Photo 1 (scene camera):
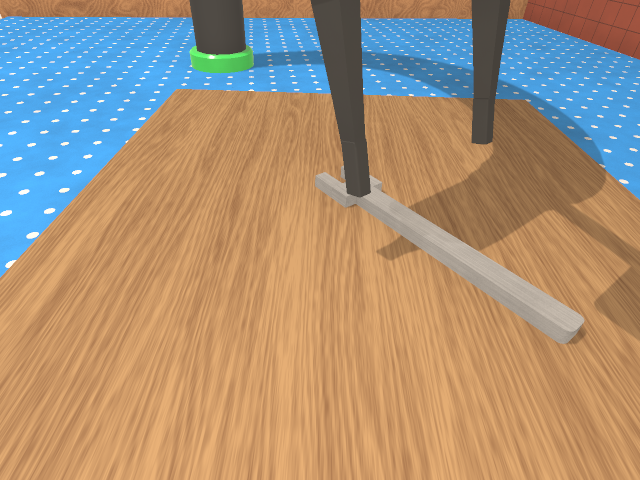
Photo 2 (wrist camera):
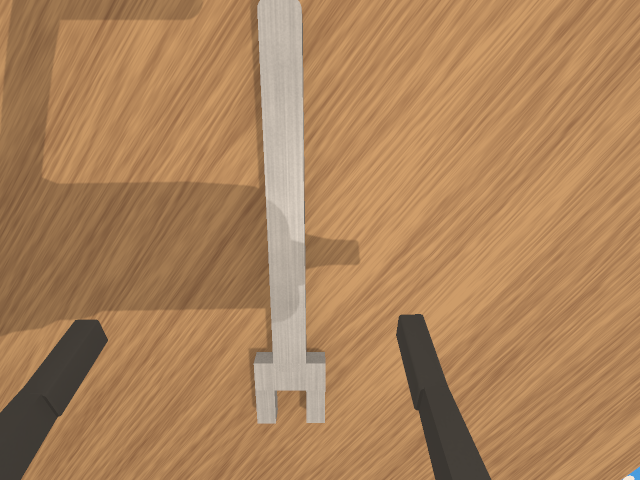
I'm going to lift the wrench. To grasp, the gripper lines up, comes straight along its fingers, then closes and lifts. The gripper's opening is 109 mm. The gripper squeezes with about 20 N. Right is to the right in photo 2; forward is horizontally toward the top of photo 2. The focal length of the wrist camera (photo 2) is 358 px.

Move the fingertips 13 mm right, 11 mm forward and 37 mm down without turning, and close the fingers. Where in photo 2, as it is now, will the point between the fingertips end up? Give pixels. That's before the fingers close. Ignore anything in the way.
(291, 263)

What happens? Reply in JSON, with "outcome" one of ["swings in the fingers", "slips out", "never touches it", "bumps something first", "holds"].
{"outcome": "holds"}

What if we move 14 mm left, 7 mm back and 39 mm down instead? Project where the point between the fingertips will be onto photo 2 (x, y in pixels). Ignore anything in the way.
(236, 296)

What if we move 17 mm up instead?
(241, 356)

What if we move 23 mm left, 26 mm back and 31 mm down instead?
(216, 340)
